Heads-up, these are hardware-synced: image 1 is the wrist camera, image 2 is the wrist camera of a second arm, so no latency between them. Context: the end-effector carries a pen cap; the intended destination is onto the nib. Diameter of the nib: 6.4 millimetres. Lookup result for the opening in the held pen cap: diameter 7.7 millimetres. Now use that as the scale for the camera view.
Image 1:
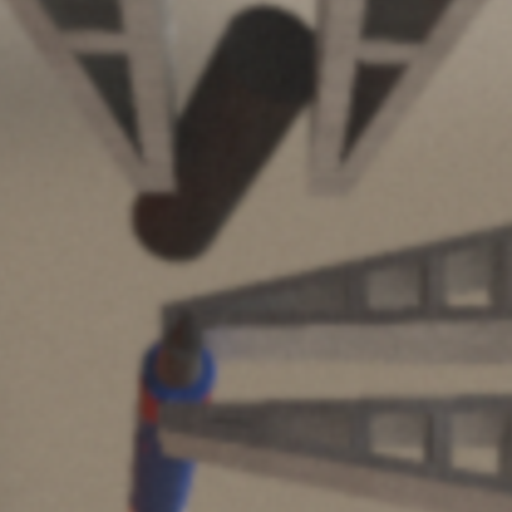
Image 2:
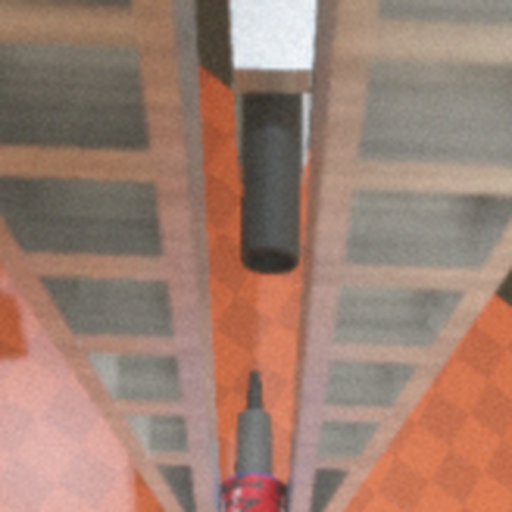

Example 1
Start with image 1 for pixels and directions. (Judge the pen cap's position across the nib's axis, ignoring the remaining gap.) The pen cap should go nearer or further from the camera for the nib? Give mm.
Nearer, 2 mm.
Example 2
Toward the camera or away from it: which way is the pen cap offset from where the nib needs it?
Away
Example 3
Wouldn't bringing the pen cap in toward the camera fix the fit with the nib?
Yes
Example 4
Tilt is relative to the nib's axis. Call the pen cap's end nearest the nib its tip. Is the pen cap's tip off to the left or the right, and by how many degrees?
The left, 12°
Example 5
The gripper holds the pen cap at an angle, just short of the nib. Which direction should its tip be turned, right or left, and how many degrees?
Right, 12 degrees
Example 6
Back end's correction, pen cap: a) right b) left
b
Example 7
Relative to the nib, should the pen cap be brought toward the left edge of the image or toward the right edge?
It should be brought toward the right edge.
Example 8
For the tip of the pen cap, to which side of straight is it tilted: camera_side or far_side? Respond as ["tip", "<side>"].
["tip", "camera_side"]
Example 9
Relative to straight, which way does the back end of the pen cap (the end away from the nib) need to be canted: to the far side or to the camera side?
Camera side
